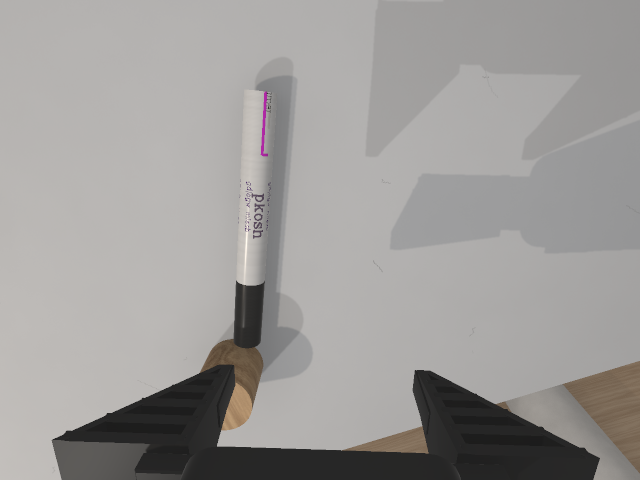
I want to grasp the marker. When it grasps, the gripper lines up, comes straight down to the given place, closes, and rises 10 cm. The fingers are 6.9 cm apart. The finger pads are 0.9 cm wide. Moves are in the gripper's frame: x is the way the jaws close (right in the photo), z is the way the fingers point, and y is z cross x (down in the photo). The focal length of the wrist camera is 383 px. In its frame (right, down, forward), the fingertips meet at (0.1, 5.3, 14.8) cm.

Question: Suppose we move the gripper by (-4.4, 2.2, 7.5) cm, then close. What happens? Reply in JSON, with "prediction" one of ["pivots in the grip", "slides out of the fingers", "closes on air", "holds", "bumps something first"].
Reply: {"prediction": "holds"}

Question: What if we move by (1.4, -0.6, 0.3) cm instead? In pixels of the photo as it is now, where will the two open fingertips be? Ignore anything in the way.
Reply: (271, 358) and (450, 363)

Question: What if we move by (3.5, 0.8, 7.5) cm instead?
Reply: (326, 304) and (446, 307)

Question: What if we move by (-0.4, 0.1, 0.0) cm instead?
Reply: (224, 376) and (402, 382)

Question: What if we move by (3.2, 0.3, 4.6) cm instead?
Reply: (320, 322) and (458, 326)

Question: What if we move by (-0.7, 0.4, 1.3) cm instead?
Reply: (227, 362) and (390, 366)

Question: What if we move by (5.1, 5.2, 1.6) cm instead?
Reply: (356, 449) and (505, 453)

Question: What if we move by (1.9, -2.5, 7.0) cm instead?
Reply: (298, 253) and (426, 256)

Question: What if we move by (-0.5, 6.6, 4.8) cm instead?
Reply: (252, 417) and (375, 421)
